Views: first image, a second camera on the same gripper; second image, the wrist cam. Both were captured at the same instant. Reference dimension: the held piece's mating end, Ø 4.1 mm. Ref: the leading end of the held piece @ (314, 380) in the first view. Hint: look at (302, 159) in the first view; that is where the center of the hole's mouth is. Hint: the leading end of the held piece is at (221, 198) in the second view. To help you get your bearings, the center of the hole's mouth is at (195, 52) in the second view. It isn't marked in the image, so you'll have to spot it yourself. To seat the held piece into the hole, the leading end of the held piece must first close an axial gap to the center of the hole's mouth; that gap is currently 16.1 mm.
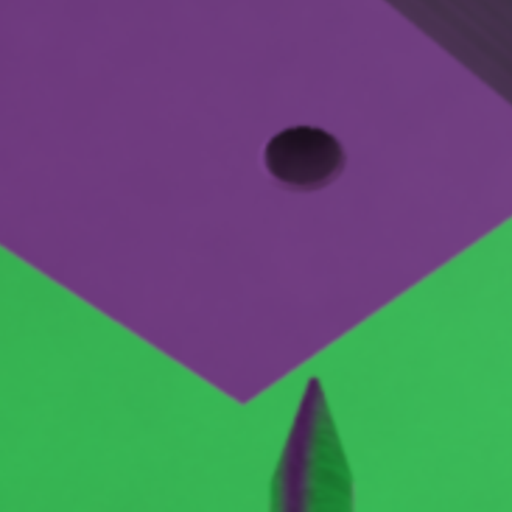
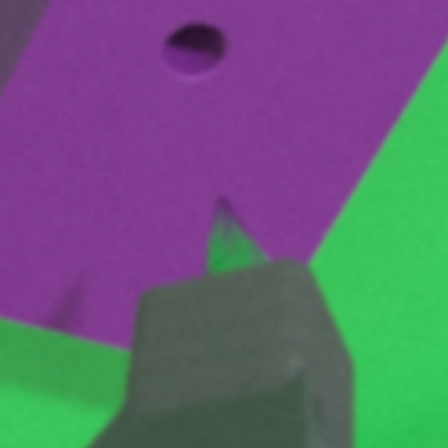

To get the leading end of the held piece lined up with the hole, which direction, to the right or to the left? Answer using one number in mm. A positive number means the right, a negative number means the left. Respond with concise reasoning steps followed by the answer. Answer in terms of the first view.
Tip at (314, 380), hole at (302, 159)
Gap along the axis ≈ 16.1 mm
Pushed straight in, it lands at (305, 157)
Its miss has a component of 3.4 px to the right
Scale that way ≈ 16.71 px/mm
Offset = 3.4 / 16.71 = 0.2 mm
Final answer: -0.2
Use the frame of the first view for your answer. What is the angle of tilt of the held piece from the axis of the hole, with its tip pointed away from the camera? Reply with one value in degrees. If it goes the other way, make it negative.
0
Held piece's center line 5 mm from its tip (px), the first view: (312, 465)
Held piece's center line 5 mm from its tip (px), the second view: (232, 255)
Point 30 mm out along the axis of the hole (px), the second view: (257, 366)
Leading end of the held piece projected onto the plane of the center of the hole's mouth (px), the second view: (192, 50)
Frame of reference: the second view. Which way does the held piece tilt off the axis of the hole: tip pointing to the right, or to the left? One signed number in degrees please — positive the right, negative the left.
0
